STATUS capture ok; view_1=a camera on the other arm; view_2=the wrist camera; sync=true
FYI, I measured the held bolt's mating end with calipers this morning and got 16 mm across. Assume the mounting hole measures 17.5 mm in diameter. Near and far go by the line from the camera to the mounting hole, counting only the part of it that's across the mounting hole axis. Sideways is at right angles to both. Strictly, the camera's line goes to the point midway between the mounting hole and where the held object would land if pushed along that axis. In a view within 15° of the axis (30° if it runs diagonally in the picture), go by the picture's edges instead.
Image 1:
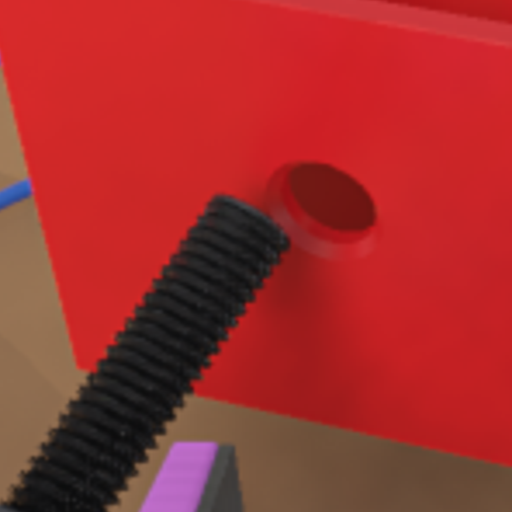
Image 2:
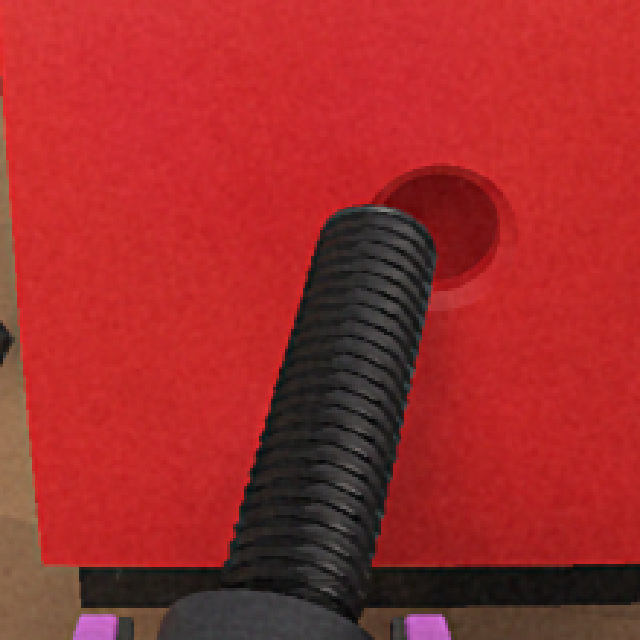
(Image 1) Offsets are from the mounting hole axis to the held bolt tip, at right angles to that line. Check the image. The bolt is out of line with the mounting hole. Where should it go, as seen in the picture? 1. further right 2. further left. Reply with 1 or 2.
1
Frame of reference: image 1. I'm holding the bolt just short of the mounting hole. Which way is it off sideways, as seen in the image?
Left.
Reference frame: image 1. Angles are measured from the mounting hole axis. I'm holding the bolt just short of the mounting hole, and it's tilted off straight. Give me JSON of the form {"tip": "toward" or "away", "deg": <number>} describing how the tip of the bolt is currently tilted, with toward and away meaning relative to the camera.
{"tip": "toward", "deg": 26}
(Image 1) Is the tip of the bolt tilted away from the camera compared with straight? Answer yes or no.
no
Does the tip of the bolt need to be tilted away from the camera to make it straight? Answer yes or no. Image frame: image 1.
yes
